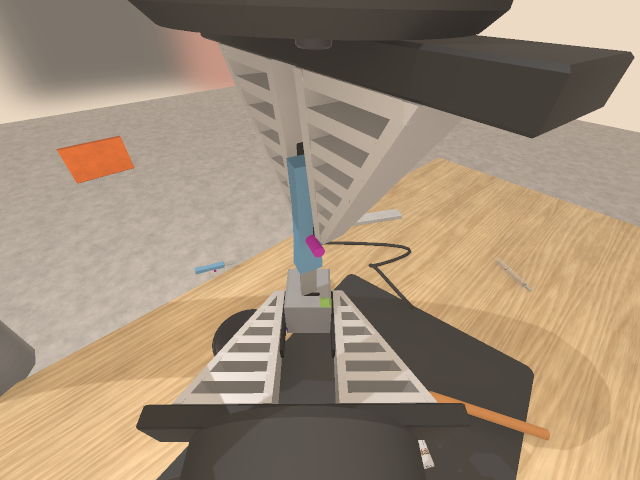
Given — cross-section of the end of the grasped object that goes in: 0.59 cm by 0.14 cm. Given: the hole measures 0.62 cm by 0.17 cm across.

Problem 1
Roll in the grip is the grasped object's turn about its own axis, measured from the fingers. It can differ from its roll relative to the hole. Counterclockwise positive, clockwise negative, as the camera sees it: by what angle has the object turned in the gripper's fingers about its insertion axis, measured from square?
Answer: -11.3°
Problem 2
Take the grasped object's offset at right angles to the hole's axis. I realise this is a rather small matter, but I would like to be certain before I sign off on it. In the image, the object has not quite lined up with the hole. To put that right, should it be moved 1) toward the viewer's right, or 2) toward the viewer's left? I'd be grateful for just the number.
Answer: 1
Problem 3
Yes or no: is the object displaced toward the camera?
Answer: No
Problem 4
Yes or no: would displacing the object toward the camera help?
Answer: Yes
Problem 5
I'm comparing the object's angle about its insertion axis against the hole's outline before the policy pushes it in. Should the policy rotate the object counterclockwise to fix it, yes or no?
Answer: No.
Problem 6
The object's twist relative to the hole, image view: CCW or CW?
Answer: CCW
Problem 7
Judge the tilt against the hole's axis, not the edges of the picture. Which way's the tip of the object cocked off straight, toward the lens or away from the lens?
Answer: Away
